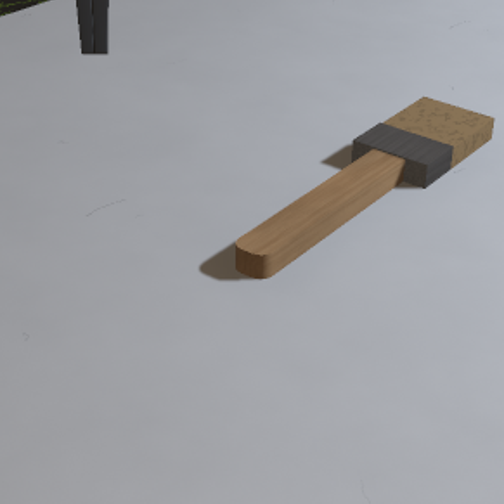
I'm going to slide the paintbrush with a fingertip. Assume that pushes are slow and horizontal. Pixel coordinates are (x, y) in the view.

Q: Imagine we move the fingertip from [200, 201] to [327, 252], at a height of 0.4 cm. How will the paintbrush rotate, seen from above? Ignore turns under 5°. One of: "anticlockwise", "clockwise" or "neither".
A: anticlockwise
